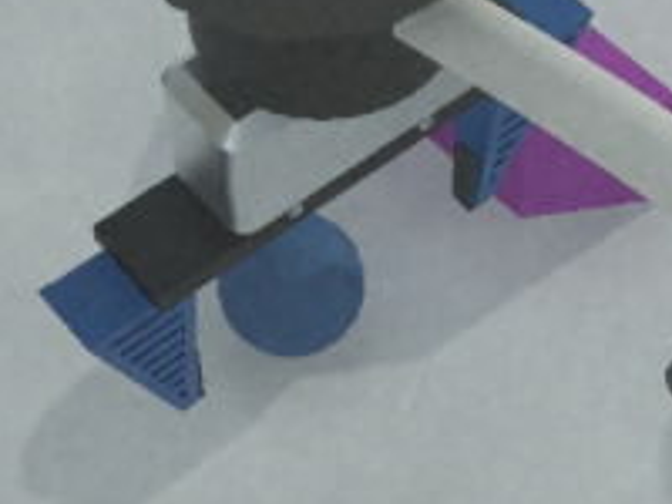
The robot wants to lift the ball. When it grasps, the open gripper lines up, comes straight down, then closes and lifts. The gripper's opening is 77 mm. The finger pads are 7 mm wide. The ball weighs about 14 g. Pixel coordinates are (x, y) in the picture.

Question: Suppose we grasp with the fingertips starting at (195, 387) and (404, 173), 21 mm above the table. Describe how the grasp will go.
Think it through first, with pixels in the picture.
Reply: Way in: clear.
The fingers overlap it by 15 mm from their tips.
Width at the pads: 34 mm
Once gripped, the pads press on it about 10° from head-on.
Weight: about 14 g
Center of mass: (291, 283), 3 mm horizontally from the middle of where it's gripped
The pads can hold that.
Answer: It's held firmly, and lifts cleanly.
